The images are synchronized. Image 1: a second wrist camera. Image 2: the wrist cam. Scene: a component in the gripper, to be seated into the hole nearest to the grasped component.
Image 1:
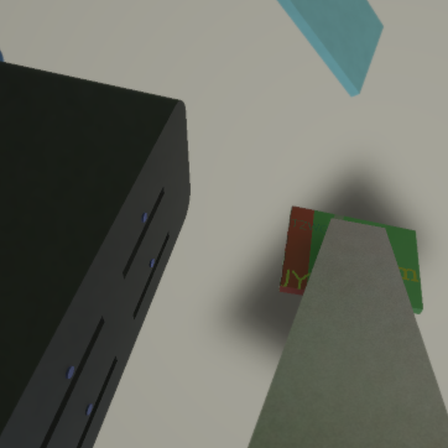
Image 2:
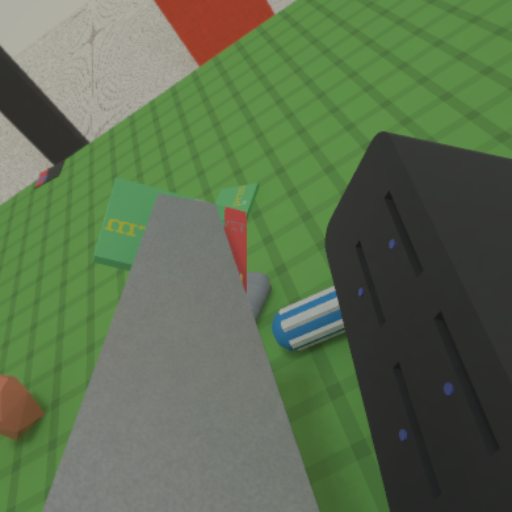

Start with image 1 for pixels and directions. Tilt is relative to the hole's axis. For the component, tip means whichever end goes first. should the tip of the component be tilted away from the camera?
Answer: yes

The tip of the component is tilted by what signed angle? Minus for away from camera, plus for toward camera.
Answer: +5°

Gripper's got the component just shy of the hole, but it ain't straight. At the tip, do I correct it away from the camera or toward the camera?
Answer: Away

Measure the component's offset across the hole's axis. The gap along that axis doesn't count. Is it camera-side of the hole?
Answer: No.

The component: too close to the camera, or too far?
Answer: Too far

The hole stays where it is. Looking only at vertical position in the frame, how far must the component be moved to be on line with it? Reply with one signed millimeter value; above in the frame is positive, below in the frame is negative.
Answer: -1.9 mm

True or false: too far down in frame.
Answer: False
